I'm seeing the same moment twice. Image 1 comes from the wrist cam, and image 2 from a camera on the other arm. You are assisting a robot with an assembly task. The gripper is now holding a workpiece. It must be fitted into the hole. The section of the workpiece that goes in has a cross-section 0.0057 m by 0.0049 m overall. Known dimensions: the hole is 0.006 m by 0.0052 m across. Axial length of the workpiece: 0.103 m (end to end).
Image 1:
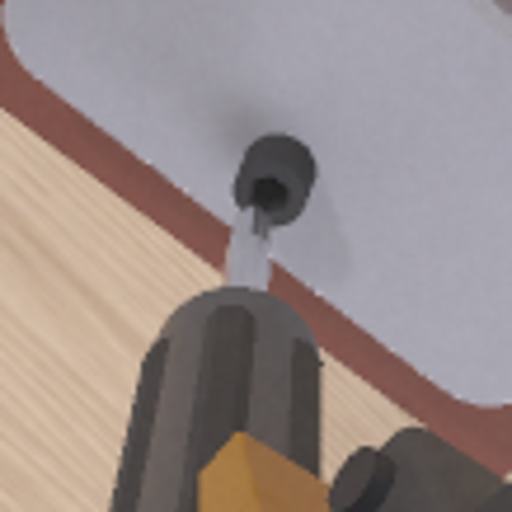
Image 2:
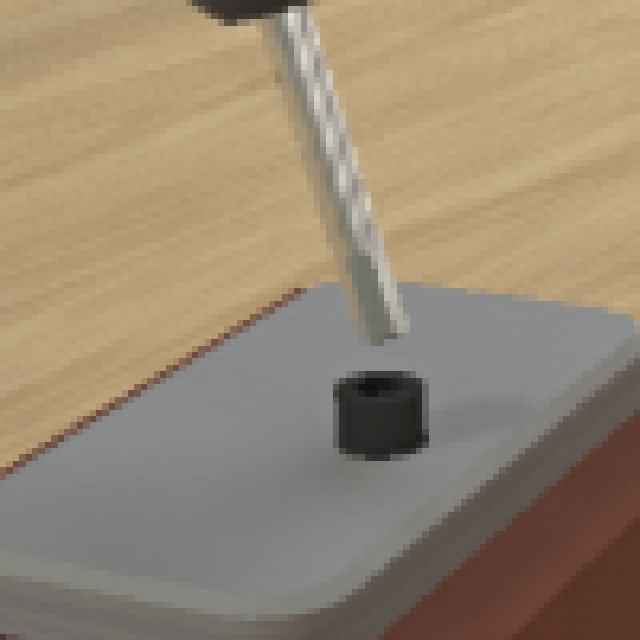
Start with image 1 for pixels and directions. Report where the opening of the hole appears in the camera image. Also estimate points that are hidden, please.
[269, 194]

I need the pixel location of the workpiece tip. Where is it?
[251, 224]

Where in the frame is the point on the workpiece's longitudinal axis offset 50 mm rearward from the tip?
[231, 406]

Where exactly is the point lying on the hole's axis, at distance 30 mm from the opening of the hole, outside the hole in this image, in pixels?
[216, 331]

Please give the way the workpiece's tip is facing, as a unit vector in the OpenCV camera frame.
[0.06, -0.57, 0.82]

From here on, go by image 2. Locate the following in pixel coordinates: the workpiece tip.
[384, 337]

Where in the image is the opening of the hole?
[379, 386]

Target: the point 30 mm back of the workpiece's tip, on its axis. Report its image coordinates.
[302, 75]

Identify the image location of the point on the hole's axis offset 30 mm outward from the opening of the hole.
[363, 127]

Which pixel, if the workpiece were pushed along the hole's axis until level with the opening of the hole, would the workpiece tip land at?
[387, 389]

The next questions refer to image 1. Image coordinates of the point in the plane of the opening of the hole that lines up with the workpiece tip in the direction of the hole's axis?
[262, 198]

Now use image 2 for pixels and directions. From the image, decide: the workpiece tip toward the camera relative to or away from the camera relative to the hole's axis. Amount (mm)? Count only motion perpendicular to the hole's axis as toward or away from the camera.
toward, 0.9 mm

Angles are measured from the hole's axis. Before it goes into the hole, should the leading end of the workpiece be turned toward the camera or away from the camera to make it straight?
away

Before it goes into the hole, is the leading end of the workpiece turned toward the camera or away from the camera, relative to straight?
toward

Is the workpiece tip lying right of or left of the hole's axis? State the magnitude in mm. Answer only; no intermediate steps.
right, 0.9 mm

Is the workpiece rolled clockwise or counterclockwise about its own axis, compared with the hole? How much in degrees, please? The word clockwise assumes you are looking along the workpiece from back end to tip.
Hard to tell from this view: somewhere between 16° clockwise and 14° counterclockwise. A closer look or another angle would help.

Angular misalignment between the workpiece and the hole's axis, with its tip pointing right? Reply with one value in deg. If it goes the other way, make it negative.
+14

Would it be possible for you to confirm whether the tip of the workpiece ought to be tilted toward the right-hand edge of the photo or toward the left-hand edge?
It ought to be tilted toward the left-hand edge.

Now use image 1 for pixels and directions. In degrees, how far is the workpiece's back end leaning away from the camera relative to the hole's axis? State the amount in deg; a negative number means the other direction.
-15

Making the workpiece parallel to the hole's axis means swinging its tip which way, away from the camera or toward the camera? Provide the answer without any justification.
toward
